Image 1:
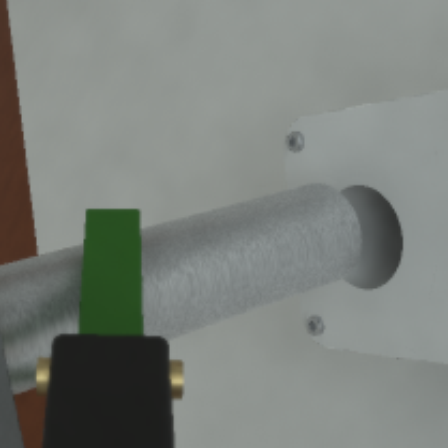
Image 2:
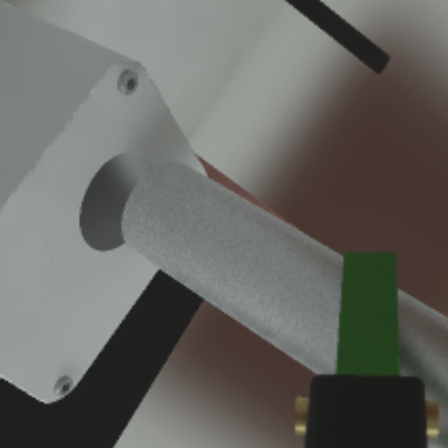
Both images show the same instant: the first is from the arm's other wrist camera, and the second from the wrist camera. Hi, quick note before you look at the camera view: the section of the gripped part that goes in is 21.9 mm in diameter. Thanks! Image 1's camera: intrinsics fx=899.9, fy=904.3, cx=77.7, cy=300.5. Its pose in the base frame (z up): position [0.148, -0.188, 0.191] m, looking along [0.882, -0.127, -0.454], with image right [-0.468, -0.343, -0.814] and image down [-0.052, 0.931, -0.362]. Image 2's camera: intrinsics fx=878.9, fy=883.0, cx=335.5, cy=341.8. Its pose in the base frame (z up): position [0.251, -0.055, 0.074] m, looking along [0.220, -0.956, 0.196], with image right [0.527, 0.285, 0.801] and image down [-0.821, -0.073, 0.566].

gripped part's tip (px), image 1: (320, 233)
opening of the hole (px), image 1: (361, 237)
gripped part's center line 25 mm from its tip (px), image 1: (237, 258)
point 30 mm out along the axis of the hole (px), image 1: (253, 260)
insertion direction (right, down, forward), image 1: [0.87, -0.19, 0.45]
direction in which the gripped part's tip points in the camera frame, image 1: [0.82, -0.25, 0.52]
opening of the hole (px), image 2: (119, 202)
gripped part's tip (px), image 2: (161, 208)
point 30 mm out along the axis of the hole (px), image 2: (228, 259)
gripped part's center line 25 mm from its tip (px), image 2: (245, 261)
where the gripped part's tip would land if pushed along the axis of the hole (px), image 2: (132, 194)
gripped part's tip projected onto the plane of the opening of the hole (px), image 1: (348, 227)
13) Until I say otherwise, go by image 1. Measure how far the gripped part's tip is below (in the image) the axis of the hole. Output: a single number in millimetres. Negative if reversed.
-2.8
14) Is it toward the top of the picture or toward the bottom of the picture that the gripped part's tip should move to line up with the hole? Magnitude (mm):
2.8 mm down
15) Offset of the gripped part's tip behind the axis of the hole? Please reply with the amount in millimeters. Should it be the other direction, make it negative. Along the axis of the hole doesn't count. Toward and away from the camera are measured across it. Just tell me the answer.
3.3
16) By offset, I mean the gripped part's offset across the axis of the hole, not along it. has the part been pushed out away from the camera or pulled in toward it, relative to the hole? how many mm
pushed out away from the camera, 3.3 mm
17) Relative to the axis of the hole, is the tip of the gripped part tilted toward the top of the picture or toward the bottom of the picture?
up
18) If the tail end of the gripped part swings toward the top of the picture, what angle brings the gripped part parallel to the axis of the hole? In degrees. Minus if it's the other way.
4
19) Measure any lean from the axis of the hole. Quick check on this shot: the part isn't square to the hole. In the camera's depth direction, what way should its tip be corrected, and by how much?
Toward the camera, 5°
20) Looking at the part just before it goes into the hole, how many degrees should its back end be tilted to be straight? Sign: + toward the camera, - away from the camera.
-5°
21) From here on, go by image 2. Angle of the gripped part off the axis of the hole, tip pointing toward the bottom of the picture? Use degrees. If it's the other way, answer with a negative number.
-4
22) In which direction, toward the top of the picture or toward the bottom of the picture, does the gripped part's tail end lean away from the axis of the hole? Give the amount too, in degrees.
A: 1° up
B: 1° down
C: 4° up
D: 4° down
D
